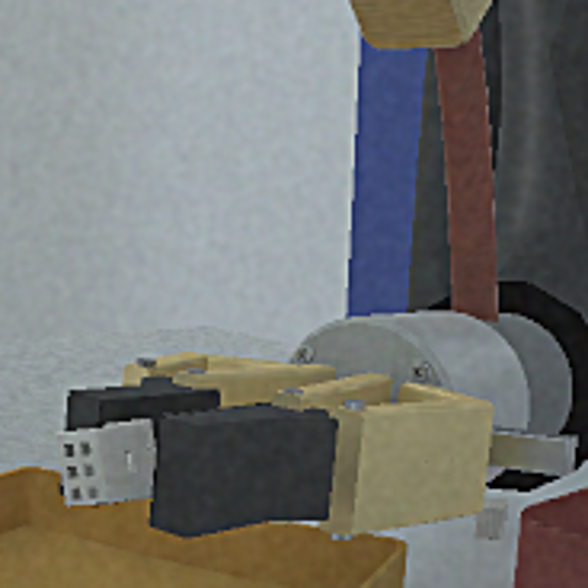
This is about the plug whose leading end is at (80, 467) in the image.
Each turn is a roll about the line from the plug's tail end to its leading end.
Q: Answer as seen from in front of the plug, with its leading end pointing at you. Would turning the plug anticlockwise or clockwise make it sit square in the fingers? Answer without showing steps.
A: Clockwise

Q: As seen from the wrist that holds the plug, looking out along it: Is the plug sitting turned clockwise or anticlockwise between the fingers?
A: Clockwise
